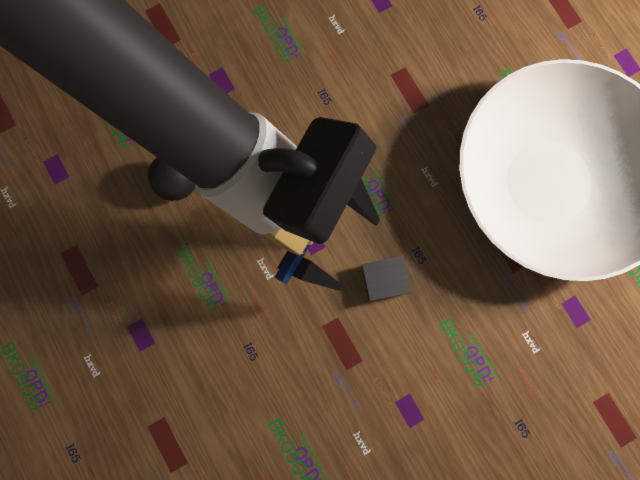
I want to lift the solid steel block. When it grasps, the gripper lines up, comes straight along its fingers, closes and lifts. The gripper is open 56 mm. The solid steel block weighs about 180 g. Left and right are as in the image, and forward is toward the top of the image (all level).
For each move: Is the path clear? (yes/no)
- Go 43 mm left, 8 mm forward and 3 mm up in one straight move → yes
